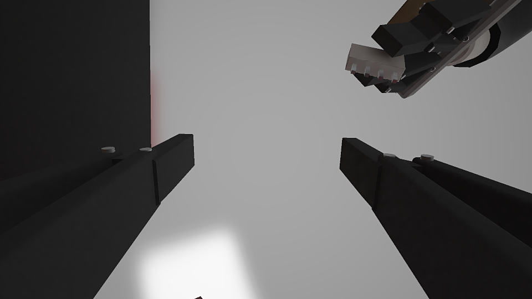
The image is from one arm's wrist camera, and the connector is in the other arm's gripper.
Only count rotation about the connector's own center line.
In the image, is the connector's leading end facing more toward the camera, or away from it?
toward
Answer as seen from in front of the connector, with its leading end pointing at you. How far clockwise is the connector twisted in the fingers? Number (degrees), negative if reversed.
-20
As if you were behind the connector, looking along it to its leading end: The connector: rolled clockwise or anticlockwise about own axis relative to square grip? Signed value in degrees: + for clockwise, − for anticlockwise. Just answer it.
+20
